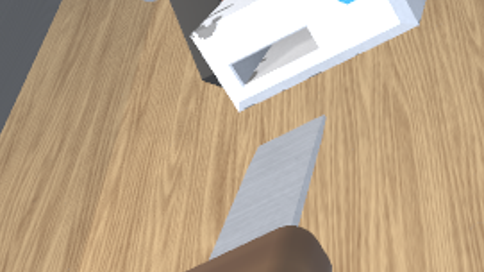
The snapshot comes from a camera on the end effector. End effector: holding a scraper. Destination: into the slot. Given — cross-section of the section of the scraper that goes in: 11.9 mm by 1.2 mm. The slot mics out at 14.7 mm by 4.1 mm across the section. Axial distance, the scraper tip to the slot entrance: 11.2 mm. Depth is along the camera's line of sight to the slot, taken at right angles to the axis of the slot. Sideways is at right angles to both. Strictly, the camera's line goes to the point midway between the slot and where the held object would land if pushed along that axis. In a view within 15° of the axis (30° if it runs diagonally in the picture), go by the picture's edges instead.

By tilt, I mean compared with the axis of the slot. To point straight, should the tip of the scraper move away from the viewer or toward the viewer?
toward
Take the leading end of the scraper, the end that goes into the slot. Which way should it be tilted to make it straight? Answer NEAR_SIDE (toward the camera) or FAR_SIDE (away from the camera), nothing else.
NEAR_SIDE
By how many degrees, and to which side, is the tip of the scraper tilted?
3° to the left
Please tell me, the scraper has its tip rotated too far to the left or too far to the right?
Too far to the left.
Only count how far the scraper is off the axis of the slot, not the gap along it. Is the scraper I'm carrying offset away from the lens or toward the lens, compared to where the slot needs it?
It's offset away from the lens.
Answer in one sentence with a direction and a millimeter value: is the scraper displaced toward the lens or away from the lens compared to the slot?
It is displaced 4.7 mm away from the lens.
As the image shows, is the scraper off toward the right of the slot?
Yes
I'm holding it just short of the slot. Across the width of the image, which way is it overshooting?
To the right.
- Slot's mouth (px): [274, 57]
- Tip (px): [292, 132]
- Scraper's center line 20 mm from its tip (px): [273, 186]
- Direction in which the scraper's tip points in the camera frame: [0.00, -0.40, 0.91]
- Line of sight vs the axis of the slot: 24°
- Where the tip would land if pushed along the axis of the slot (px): [305, 104]
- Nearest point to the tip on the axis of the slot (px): [258, 81]
